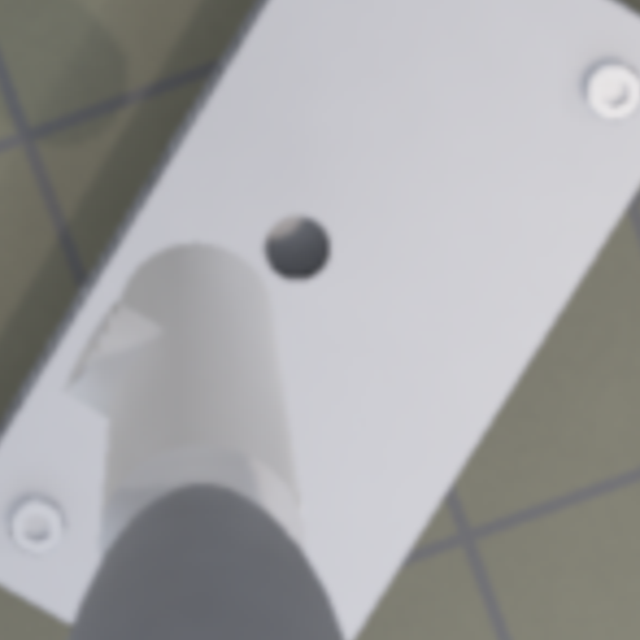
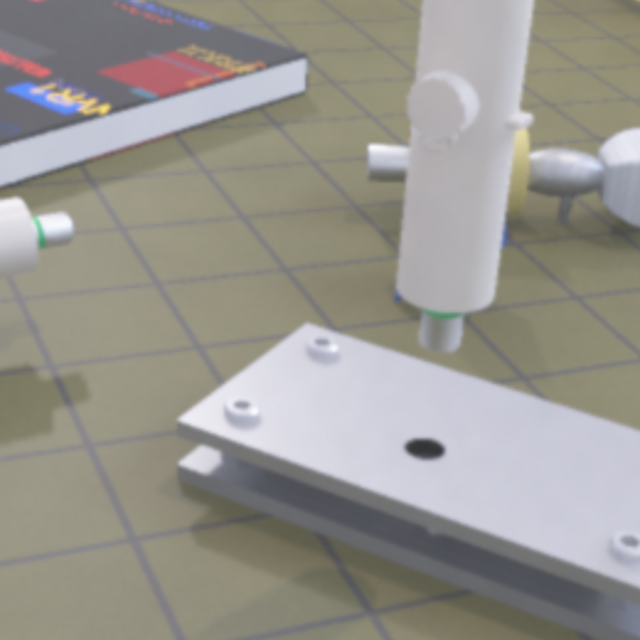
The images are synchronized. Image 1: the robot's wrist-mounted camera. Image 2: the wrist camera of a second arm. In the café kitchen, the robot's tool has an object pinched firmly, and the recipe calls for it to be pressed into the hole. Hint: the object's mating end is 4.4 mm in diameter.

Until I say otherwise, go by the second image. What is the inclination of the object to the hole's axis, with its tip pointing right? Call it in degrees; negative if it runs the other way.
0

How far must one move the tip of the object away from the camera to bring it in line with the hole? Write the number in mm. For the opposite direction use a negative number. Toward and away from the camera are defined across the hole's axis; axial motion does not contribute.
7.8
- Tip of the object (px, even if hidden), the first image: [194, 296]
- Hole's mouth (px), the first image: [297, 248]
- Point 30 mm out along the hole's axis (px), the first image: [317, 351]
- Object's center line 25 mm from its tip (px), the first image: [197, 396]
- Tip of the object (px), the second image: [439, 343]
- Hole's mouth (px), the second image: [425, 448]
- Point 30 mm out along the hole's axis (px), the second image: [451, 214]
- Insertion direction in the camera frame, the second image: [-0.09, 0.83, 0.55]
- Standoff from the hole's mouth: 18.5 mm
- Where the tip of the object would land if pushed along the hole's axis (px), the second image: [423, 485]
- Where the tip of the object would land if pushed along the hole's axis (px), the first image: [192, 237]
